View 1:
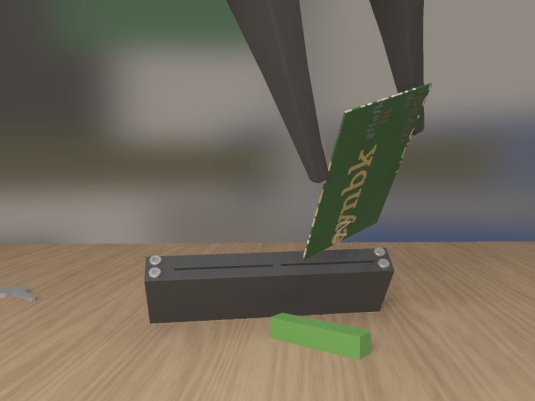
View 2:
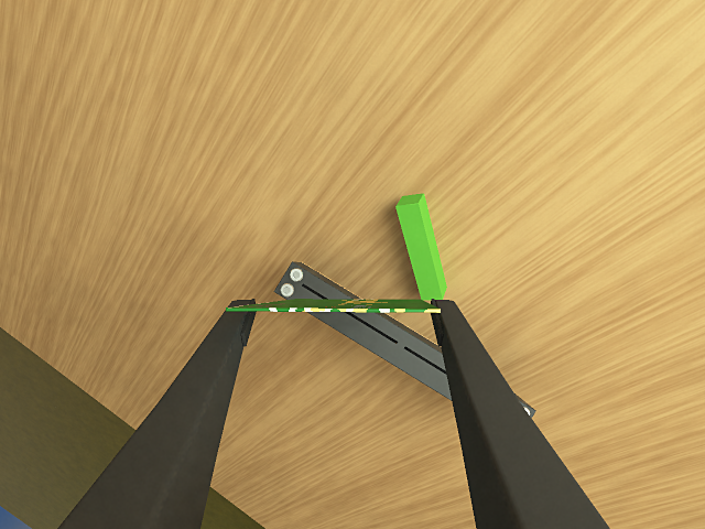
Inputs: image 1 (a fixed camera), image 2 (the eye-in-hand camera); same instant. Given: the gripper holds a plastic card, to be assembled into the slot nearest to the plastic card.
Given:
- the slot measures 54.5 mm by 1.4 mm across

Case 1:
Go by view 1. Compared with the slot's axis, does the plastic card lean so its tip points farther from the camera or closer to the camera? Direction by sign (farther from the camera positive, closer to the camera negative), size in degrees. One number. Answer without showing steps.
-2

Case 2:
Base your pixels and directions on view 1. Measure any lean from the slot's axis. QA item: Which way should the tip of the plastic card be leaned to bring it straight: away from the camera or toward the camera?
The tip should be leaned 2° away from the camera.

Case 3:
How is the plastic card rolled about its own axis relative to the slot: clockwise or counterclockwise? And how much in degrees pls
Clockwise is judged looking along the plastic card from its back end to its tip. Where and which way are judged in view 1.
31° counterclockwise

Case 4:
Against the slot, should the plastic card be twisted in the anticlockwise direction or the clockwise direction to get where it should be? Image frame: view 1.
clockwise

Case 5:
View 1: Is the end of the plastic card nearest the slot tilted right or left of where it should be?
left

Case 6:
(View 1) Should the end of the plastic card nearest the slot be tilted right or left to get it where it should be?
right

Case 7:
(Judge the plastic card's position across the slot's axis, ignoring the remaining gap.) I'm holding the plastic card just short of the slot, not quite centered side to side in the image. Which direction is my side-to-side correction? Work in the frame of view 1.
Leftward.

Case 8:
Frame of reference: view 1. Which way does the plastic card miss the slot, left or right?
right

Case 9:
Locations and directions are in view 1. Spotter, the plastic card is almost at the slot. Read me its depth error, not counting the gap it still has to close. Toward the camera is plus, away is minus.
+8.4 mm
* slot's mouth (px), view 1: [327, 263]
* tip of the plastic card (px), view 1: [341, 240]
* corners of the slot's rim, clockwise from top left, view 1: [281, 264], [372, 260], [372, 262], [282, 266]
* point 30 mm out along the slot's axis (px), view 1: [336, 226]
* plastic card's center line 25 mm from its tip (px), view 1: [353, 205]
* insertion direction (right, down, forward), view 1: [-0.07, 0.74, 0.67]
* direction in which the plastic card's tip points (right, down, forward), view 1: [-0.14, 0.74, 0.66]
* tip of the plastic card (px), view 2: [357, 300]
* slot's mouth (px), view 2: [349, 313]
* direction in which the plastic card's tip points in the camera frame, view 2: [0.09, 0.05, 1.00]
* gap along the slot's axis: 0.0291 m
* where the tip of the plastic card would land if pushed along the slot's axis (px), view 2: [358, 296]
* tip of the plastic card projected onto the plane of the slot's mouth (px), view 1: [332, 276]

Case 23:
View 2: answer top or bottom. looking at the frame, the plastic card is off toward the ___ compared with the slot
top

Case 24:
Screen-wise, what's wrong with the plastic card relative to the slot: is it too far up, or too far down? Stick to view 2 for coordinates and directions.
It's too far up on the screen.

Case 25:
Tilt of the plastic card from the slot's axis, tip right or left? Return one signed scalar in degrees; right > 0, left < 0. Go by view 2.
+4

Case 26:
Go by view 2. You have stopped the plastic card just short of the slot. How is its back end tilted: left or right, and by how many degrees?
Left, 4°
